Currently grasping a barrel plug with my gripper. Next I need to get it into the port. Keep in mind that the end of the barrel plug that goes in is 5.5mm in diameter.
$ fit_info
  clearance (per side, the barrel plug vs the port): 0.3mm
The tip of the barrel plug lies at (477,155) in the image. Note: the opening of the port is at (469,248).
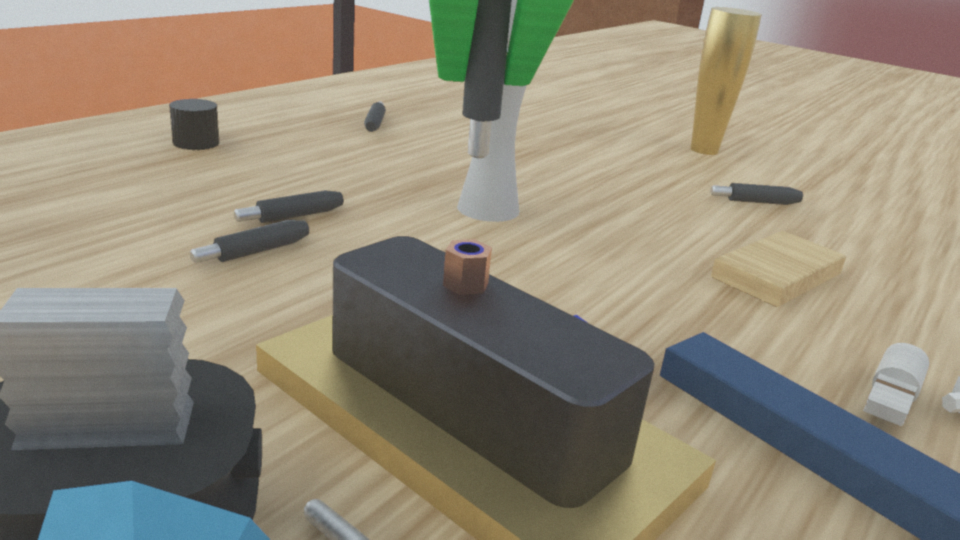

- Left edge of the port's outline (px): (457,247)
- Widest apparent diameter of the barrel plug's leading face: 15 px
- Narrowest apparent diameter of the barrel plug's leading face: 5 px
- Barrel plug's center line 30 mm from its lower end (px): (487,39)
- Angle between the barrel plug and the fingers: 19 degrees
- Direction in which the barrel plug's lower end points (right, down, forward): [-0.08, 0.87, 0.48]
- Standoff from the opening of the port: 25.1 mm
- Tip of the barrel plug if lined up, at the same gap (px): (477,160)
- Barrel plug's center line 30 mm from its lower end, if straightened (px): (489,38)
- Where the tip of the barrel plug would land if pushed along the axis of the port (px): (469,242)
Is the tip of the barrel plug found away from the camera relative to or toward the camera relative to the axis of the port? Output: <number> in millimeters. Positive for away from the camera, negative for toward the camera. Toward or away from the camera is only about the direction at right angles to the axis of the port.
+3.7
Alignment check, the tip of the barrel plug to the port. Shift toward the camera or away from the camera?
Toward
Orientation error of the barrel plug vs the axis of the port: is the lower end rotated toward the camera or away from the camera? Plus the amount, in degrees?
Away, 2 degrees
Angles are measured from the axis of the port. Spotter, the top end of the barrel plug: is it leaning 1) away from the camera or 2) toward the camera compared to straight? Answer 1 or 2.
2
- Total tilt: 2 degrees
